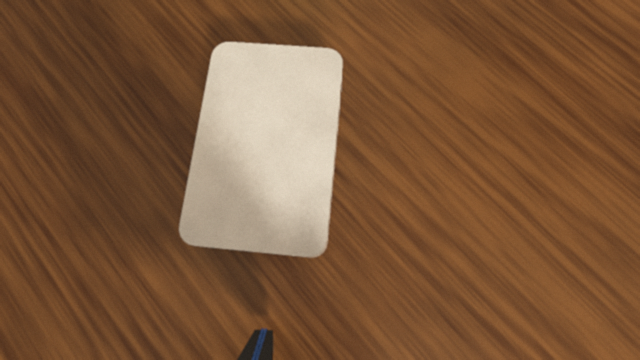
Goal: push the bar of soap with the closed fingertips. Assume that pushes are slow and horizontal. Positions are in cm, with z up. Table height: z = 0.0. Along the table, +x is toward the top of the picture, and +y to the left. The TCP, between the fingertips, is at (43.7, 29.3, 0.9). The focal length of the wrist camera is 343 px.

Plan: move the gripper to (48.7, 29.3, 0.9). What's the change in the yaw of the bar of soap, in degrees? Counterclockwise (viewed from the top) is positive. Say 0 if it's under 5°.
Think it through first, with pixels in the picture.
The push goes from (264, 336) to (269, 201).
In the picture, it goes mostly up.
The center of mass is at (270, 150).
The push's line passes through the center of mass.
Pushing up, through the center of mass, slides it with almost no turn.
Answer: 0

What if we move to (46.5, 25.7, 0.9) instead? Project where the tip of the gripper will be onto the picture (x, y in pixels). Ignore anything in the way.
(361, 257)

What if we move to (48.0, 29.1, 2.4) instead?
(268, 214)

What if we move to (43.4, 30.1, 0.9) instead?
(241, 347)

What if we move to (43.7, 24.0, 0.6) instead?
(409, 335)
